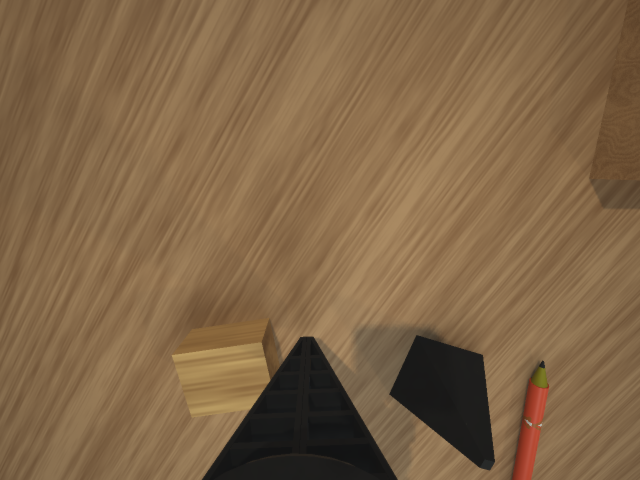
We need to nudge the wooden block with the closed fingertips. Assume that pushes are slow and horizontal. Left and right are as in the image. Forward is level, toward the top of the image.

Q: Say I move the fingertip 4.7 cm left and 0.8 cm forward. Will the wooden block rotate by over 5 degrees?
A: Yes.

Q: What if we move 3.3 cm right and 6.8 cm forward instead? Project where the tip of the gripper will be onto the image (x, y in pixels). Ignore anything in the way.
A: (364, 242)

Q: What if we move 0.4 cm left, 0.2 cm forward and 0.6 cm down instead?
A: (301, 340)

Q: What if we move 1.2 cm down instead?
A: (308, 337)

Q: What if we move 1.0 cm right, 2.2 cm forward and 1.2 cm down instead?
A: (322, 306)
